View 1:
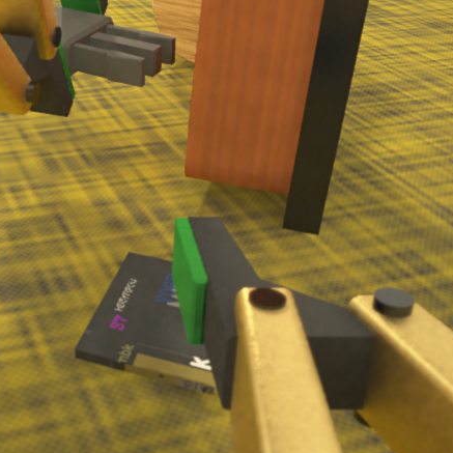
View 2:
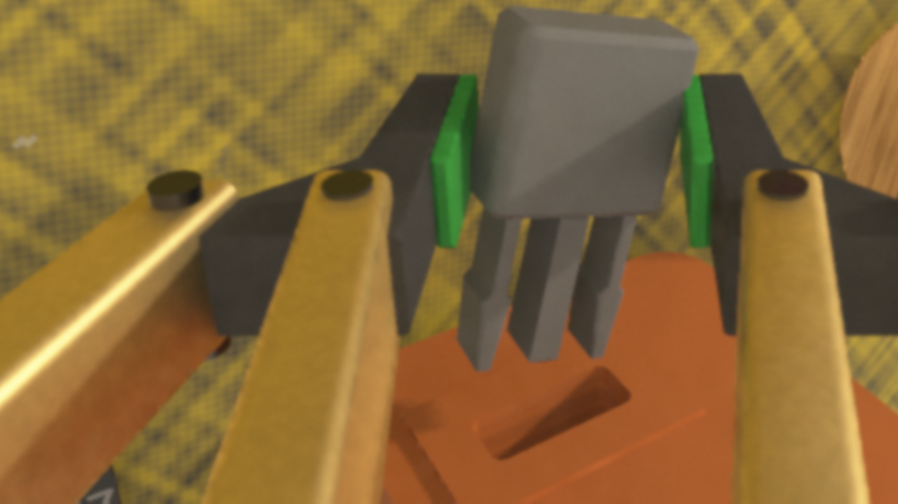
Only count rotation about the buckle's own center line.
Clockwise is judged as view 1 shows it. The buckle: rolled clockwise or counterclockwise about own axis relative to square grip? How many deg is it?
clockwise, 29°

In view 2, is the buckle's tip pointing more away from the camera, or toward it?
away

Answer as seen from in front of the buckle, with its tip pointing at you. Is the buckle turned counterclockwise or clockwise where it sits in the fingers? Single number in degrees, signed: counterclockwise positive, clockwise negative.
-29
